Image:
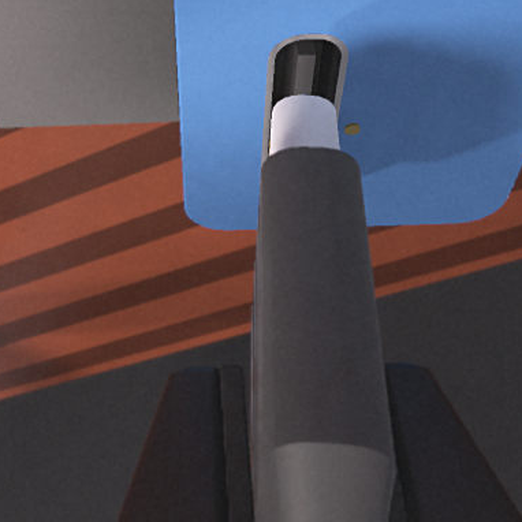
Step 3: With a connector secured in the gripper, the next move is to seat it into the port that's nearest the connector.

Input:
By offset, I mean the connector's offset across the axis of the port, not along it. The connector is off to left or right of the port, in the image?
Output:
Left

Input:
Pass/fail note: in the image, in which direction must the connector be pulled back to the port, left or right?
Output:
Right

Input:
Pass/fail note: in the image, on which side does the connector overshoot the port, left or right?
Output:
Left

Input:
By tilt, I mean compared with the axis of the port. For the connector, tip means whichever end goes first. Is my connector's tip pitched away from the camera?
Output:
Yes.

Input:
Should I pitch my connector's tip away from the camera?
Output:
No.

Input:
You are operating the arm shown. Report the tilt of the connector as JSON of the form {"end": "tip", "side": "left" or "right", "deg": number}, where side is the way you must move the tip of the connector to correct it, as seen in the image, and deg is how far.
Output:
{"end": "tip", "side": "left", "deg": 4}
